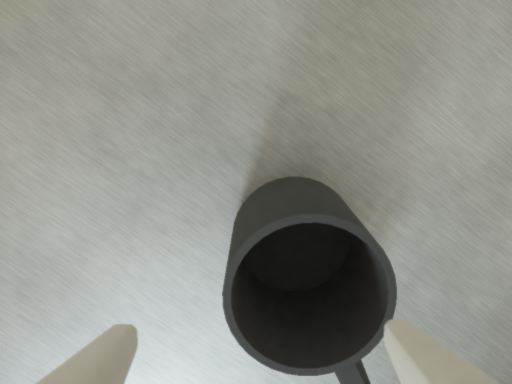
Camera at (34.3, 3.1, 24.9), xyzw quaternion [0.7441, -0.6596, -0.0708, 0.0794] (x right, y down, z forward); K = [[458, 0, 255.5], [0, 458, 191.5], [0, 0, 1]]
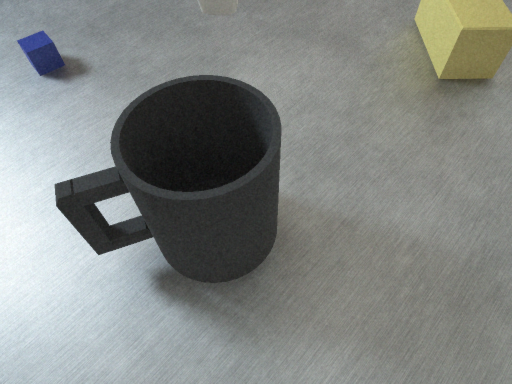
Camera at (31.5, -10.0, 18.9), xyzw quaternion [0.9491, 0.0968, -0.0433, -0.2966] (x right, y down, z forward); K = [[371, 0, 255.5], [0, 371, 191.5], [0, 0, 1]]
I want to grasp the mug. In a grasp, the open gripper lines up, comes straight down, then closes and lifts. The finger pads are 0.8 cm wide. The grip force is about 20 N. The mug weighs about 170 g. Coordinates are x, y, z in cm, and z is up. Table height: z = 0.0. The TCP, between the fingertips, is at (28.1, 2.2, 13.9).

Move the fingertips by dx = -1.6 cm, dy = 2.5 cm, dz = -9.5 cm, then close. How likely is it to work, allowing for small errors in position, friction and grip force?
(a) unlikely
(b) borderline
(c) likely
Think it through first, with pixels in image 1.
Open fingertips: (133, 256) and (270, 253)
Their height above the table: 4.3 cm
Way in: clear.
The fingers overlap it by 3.6 cm from their tips.
Width at the pads: 0.4 cm
Once gripped, the pads press on it head-on.
Weight: about 170 g
Center of mass: (304, 268), 3.7 cm horizontally from the middle of where it's gripped
The pads can hold that.
Answer: c
